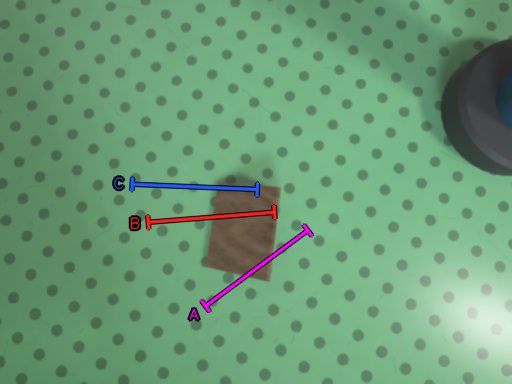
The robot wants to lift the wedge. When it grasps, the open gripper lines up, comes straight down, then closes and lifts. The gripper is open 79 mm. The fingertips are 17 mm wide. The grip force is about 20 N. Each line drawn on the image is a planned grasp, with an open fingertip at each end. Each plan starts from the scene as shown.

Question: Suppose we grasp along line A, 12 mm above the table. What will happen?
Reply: It slips out of the fingers as they lift.

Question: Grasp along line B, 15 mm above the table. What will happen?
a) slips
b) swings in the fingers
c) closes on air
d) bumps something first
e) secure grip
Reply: d

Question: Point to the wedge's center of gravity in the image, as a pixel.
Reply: [250, 229]
